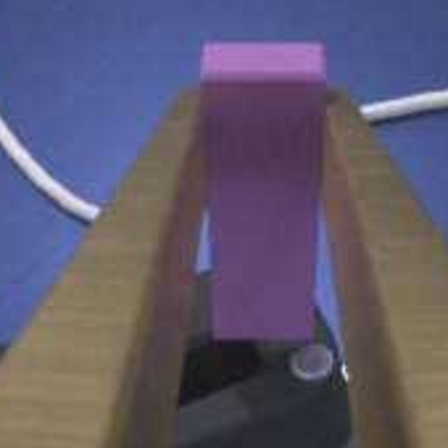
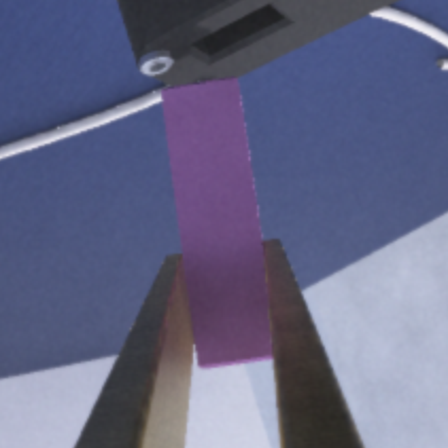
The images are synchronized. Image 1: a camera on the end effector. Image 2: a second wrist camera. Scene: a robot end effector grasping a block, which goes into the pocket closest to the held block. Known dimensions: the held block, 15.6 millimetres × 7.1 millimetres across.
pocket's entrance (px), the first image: (206, 365)
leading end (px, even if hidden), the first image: (263, 323)
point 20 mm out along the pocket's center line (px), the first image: (178, 302)
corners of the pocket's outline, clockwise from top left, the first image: (144, 362), (247, 322), (269, 367), (162, 409)
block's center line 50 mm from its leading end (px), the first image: (263, 99)
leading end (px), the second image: (200, 86)
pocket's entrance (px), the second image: (238, 35)
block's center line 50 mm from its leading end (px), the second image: (234, 328)
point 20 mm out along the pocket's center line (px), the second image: (269, 120)
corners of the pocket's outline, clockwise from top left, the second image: (189, 48), (268, 7), (287, 22), (211, 61)
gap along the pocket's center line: 6.9 mm
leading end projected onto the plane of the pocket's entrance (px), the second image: (190, 57)
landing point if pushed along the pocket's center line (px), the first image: (270, 344)

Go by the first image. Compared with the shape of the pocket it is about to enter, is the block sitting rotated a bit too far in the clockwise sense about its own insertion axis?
Yes

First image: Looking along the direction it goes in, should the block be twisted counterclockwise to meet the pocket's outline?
Yes.

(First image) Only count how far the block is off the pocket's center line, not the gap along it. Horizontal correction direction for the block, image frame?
left

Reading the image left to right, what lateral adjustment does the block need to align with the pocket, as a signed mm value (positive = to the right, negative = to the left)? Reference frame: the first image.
-11.3 mm

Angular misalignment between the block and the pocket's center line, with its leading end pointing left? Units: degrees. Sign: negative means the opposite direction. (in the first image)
+10

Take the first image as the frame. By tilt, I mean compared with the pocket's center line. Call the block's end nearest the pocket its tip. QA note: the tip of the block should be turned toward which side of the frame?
Right
